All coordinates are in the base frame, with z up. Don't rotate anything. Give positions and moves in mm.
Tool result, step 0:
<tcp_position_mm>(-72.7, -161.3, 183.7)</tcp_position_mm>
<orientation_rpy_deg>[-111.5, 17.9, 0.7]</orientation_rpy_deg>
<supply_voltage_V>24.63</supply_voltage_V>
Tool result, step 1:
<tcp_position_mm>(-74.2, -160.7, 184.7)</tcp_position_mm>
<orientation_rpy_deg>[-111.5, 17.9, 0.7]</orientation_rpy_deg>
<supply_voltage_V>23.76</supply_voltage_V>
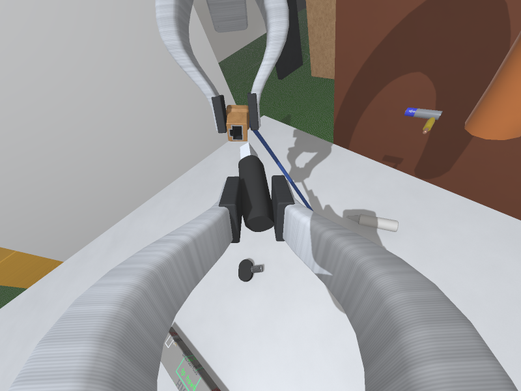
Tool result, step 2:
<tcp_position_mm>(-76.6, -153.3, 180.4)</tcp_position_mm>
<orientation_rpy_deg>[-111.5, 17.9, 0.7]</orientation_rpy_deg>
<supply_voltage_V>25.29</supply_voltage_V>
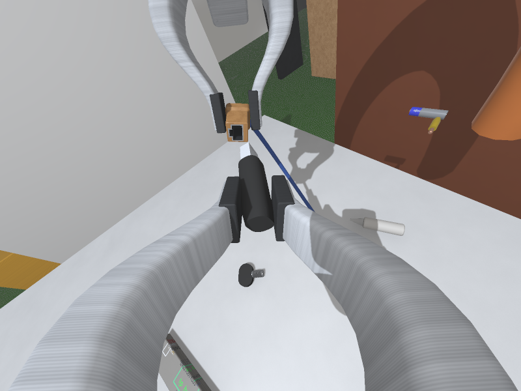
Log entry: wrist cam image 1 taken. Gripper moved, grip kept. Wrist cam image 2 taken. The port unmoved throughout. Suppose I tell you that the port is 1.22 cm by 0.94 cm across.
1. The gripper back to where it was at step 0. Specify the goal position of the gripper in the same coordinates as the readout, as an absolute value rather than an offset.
(-72.7, -161.3, 183.7)
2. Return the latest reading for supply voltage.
25.29 V
